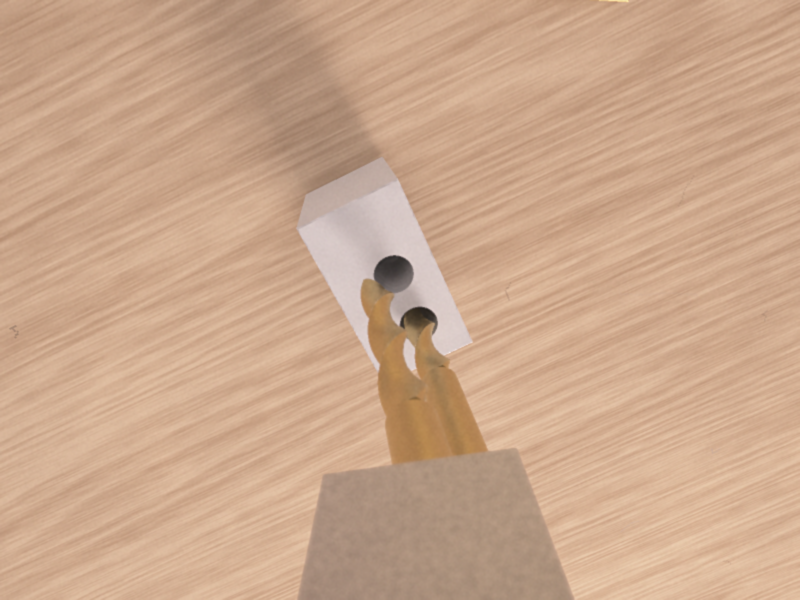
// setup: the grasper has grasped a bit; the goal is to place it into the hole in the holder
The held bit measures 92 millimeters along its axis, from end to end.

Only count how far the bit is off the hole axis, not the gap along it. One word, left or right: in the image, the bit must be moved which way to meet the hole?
right
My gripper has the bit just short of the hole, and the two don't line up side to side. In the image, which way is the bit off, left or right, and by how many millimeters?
Left, 5.1 mm
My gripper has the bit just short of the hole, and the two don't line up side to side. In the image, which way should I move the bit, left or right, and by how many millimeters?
Right, 5.1 mm
